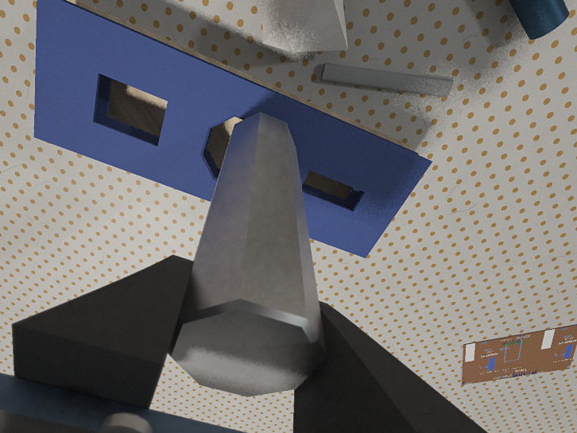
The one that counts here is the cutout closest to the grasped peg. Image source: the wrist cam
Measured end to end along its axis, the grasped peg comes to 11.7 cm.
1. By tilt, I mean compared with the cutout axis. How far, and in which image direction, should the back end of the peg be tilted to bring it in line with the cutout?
2° to the right

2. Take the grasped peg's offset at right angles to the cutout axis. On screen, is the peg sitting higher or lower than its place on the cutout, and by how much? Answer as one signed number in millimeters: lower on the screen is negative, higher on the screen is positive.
+3.6 mm

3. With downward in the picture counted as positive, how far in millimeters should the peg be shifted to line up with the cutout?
+3.6 mm

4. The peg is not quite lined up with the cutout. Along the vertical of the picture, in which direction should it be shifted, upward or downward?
Downward

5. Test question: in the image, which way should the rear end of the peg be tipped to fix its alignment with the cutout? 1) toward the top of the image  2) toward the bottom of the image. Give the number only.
1

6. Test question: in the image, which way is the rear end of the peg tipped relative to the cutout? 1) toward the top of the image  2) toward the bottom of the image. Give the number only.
2

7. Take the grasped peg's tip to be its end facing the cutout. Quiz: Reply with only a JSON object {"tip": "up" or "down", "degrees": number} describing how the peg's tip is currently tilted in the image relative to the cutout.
{"tip": "up", "degrees": 8}

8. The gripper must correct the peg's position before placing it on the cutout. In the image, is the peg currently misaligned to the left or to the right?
To the right

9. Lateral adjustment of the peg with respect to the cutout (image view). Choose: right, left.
Left
